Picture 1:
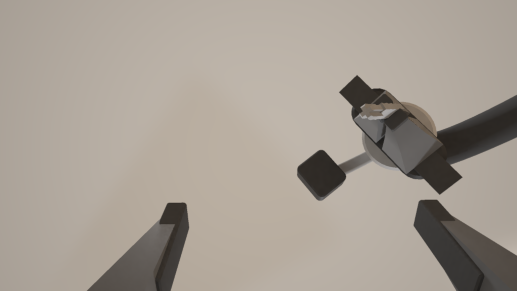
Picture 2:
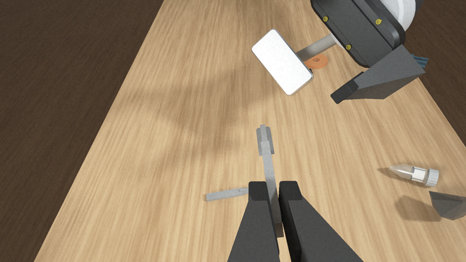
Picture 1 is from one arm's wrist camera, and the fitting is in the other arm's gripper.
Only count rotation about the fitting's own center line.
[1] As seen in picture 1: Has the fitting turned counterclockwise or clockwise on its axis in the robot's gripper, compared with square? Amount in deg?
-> 10.5° clockwise

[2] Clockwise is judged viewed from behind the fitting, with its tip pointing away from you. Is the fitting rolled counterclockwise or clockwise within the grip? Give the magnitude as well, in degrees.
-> 10.5° counterclockwise

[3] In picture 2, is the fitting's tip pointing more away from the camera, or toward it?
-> Away

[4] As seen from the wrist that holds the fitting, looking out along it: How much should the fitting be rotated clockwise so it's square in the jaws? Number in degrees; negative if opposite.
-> 10.5
